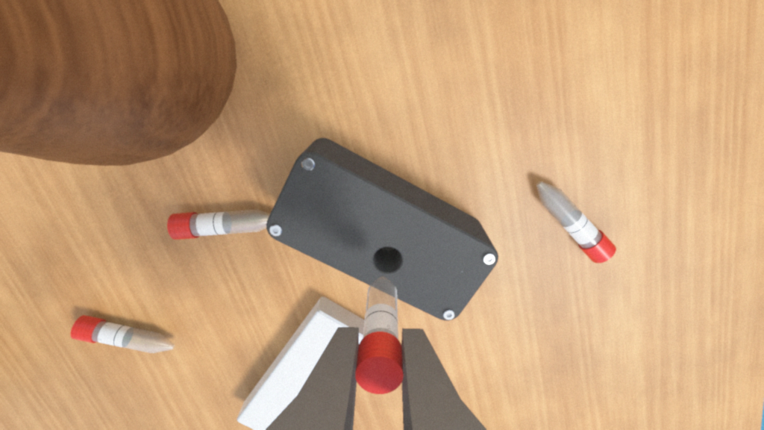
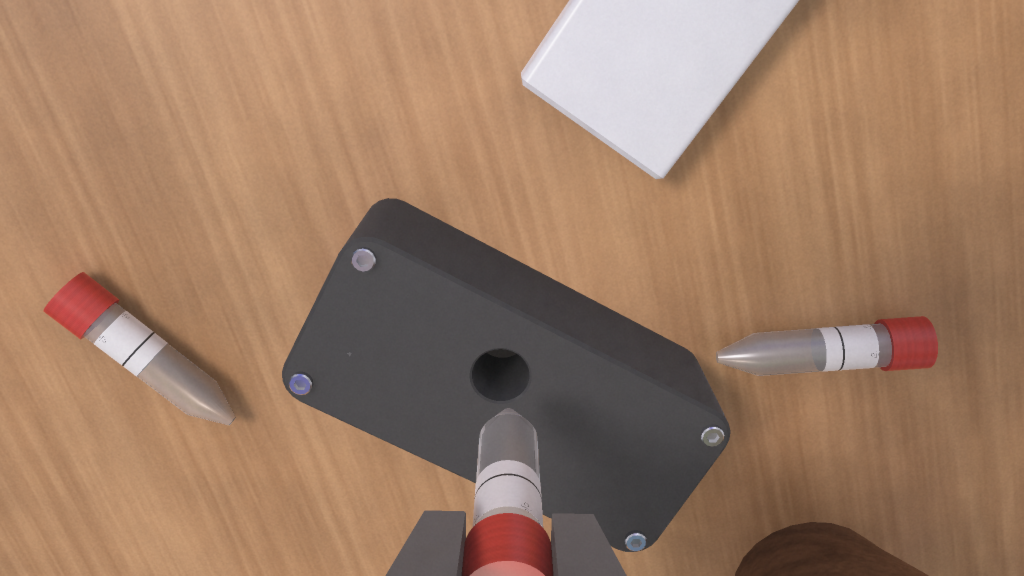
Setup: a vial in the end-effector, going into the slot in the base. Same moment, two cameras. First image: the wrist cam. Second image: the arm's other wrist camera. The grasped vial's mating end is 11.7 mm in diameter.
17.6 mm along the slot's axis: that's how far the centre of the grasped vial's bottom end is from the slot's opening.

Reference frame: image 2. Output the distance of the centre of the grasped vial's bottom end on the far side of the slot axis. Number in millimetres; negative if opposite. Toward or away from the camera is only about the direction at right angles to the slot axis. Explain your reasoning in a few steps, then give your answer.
Image 2: tip at [508, 414], slot at [500, 376]
Image 1: tip at [382, 279], slot at [387, 260]
Let g be the gap along the axis, d the offset away from image 2's camera, and s the offset to the right in image 2
s ≈ 2.0 mm
In image 2 it looks 7.9 mm out along the axis: 0.45 g + 0.89 d - 0.01 s = 7.9
In image 1 it looks 7.9 mm out along the axis: 0.46 g - 0.89 d - 0.03 s = 7.9
Solving: g = 17.5 mm, d = 0.1 mm
So: +0.1
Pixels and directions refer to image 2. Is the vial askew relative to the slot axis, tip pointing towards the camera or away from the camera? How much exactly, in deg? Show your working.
If it were straight, the vial would be seen about 29° from end-on
It's seen about 29° from end-on
Its back end leans 29 - 29 = 0°
So: 0°
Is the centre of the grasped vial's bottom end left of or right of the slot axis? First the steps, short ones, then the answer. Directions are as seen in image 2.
Tip at [508, 414], slot at [500, 376]
Gap along the axis ≈ 17.6 mm
Pushed straight in, it lands at [509, 376]
Its miss has a component of 8.6 px right
Scale that way ≈ 4.3 px/mm
Offset = 8.6 / 4.3 = 2.0 mm
So: right
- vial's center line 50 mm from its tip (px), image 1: [379, 362]
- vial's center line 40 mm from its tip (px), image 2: [507, 533]
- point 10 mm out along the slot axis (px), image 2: [499, 396]
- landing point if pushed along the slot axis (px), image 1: [383, 260]
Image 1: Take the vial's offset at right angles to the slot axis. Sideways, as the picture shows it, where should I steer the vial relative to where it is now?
Further right
